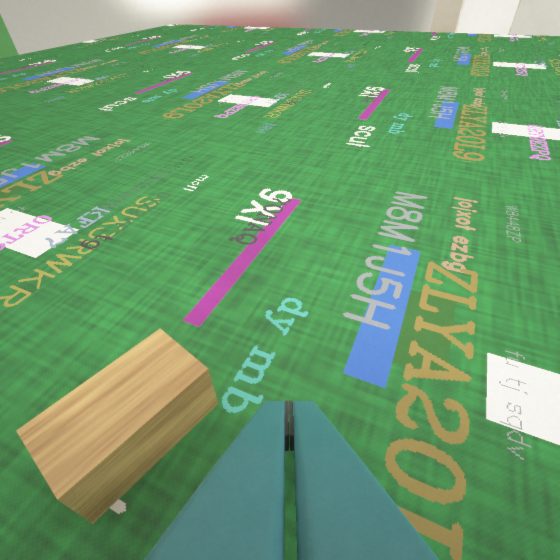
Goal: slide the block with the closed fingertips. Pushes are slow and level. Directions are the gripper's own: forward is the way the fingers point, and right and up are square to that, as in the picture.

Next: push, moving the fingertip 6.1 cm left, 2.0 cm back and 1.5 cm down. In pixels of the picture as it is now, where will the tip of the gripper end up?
(76, 492)

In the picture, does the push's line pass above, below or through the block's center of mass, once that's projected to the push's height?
Below it

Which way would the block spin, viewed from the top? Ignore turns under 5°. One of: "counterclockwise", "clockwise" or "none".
clockwise

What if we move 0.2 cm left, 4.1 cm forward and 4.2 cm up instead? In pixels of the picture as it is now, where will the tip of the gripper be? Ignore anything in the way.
(282, 272)

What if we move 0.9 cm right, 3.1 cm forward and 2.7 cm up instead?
(309, 310)
